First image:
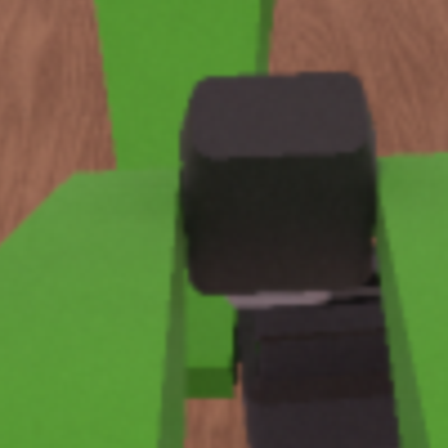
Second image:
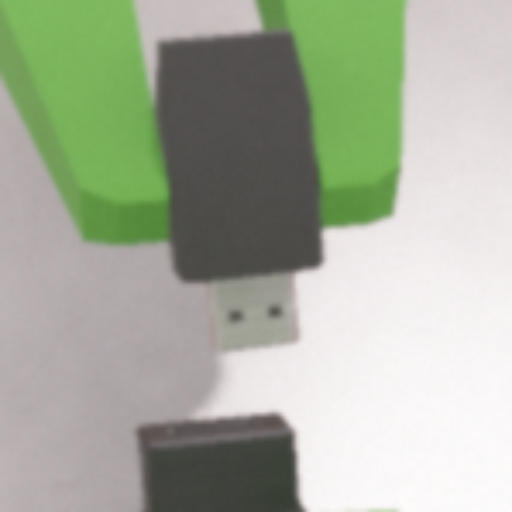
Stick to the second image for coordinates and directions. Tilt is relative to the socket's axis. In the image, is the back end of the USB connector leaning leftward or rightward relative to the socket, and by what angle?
Leftward, 2°

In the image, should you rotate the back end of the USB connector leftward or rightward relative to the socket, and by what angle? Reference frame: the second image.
Rightward, 2°

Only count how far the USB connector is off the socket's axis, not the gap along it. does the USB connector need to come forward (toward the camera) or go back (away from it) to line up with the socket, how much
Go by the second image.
forward, 4 mm

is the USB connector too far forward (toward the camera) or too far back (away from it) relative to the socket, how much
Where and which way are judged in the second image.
too far back, 4 mm

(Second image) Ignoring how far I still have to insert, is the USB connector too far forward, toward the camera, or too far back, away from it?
It's too far back.

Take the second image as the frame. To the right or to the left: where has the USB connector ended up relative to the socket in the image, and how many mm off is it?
To the right, 4 mm

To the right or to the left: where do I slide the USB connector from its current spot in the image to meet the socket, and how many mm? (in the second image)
To the left, 4 mm
